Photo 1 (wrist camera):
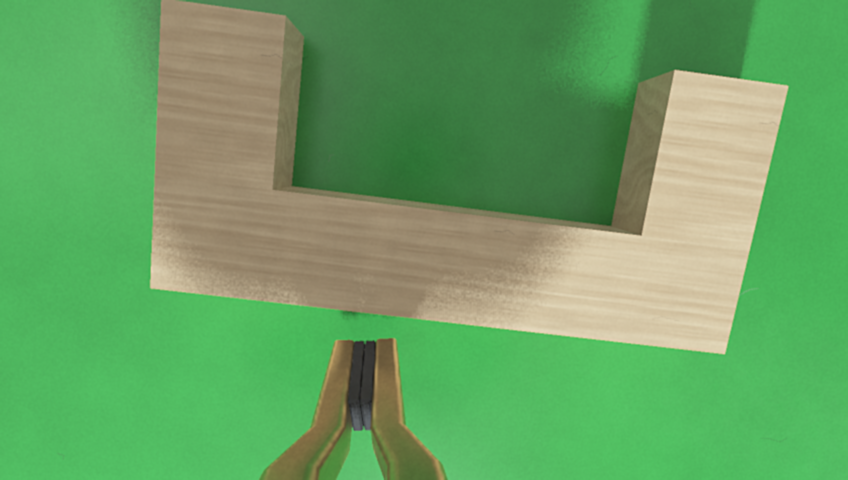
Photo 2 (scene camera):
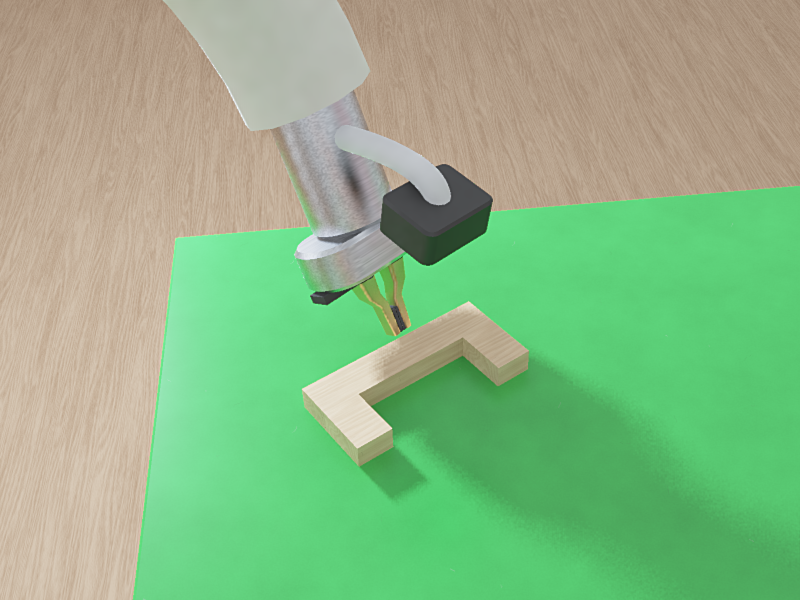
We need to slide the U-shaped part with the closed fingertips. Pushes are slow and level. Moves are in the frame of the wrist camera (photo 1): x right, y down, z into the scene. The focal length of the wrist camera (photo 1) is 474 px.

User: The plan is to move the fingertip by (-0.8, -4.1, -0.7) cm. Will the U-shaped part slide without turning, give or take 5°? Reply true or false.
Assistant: false

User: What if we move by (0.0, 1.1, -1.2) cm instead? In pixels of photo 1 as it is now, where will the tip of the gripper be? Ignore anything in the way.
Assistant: (360, 420)

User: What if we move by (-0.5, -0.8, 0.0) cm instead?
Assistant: (342, 319)

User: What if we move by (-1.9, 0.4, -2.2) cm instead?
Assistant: (248, 408)
